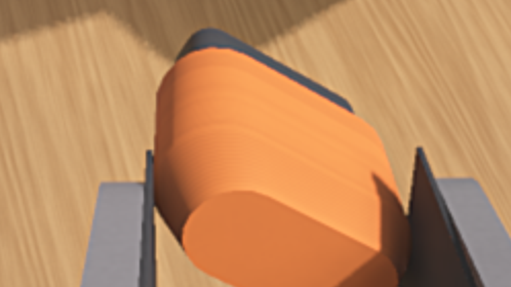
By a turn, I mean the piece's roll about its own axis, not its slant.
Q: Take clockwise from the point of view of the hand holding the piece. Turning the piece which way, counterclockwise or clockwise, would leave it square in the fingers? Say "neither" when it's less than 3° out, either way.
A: Counterclockwise
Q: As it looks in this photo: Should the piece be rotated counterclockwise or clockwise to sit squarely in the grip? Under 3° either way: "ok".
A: Counterclockwise
